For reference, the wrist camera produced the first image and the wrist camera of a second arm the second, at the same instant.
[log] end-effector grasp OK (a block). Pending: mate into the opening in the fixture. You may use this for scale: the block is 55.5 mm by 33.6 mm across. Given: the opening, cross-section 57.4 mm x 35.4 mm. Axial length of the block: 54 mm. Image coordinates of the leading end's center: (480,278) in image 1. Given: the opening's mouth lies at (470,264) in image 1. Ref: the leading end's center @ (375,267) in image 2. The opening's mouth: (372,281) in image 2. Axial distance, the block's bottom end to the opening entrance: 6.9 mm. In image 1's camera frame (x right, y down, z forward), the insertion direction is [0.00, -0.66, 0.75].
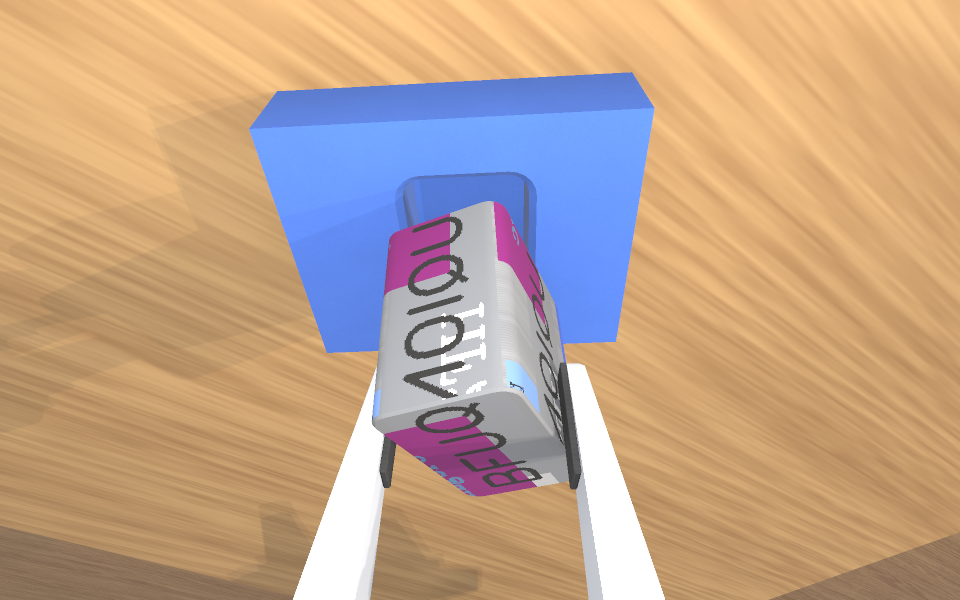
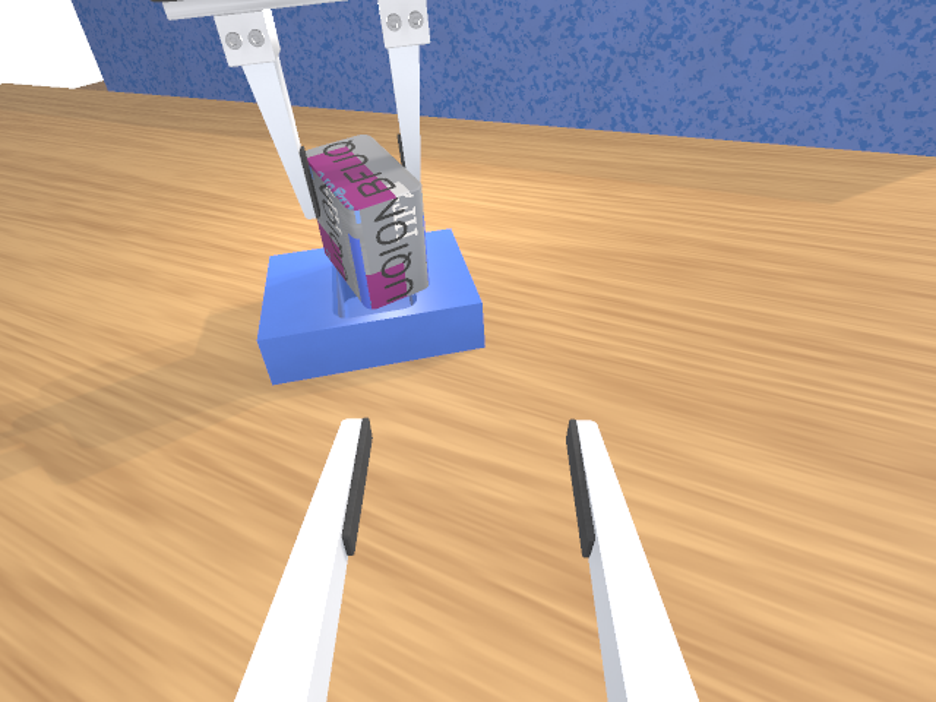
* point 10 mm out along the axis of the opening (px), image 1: (470,285)
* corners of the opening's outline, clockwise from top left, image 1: (399,183), (529,177), (528,329), (424,333)
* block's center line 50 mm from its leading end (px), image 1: (488,438)
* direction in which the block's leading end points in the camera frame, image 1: [-0.04, -0.79, 0.62]
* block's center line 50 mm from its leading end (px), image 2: (360,176)
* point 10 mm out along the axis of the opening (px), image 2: (368,263)
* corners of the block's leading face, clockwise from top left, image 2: (323,250), (380,230), (431,286), (369,311)
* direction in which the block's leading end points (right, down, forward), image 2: [0.01, 0.68, 0.73]
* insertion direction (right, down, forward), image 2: [0.07, 0.80, 0.60]
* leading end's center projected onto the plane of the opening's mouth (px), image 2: (377,280)
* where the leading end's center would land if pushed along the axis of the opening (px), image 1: (480,264)

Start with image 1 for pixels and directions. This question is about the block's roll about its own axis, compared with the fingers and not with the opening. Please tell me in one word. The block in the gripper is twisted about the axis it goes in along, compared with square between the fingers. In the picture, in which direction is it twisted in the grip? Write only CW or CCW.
CCW

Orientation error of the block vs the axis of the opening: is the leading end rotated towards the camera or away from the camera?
towards

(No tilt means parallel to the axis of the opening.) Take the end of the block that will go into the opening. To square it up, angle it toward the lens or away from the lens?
Away from the lens

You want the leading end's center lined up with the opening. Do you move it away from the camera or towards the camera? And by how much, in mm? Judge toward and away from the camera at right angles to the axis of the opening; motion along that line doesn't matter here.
away, 0.2 mm

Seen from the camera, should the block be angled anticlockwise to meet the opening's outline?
No

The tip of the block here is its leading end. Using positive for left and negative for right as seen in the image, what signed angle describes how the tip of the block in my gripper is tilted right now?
1.9°

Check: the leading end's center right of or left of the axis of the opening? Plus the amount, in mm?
right, 2.9 mm

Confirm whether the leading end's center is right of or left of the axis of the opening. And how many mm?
right, 2.9 mm
